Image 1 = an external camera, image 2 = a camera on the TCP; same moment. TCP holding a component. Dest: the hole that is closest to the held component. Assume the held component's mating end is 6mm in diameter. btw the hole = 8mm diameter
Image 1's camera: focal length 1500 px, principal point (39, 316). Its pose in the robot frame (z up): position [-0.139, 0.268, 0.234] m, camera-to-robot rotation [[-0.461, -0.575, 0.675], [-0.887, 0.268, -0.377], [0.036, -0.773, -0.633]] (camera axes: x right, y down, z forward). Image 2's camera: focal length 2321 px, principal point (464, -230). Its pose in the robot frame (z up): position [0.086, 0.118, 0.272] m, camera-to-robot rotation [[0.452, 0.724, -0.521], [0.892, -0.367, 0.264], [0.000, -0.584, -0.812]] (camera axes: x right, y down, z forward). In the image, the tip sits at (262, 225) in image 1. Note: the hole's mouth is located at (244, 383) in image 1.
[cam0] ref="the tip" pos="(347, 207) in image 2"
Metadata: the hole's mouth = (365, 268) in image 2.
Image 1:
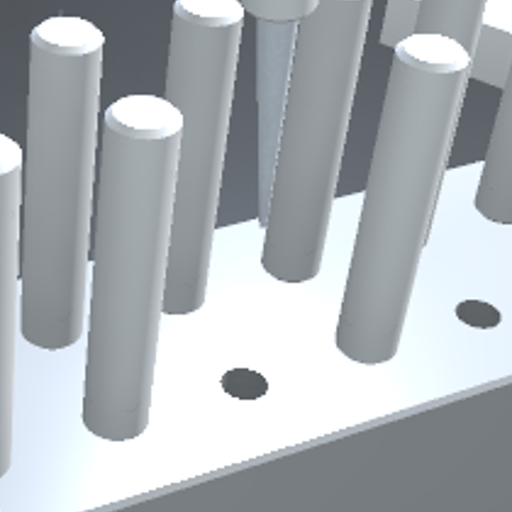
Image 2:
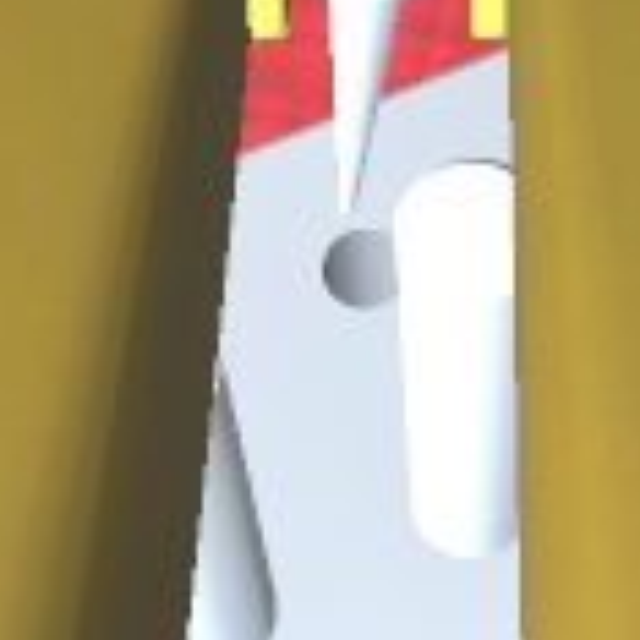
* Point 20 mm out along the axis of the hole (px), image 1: (260, 287)
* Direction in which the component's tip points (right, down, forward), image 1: [0.04, 0.74, 0.67]
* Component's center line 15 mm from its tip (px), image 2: (355, 114)
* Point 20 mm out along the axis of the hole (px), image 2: (357, 172)
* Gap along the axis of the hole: 27.1 mm
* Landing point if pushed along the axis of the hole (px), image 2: (359, 336)
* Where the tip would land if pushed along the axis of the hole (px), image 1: (241, 357)

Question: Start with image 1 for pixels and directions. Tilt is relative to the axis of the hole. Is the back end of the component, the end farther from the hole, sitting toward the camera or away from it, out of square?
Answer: Toward the camera

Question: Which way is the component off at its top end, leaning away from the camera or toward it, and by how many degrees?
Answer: Toward the camera, 4°

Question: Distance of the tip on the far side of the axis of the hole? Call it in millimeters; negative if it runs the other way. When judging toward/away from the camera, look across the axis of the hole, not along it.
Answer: 6.5

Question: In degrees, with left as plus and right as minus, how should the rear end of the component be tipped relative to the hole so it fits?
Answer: -4°

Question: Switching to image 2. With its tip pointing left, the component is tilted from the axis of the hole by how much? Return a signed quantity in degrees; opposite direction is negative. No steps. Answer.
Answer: 5

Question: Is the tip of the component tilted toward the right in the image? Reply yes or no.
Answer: no

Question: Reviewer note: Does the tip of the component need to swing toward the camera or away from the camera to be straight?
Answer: The tip needs to swing 2° away from the camera.

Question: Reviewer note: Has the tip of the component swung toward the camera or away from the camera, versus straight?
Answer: The tip has swung 2° toward the camera.
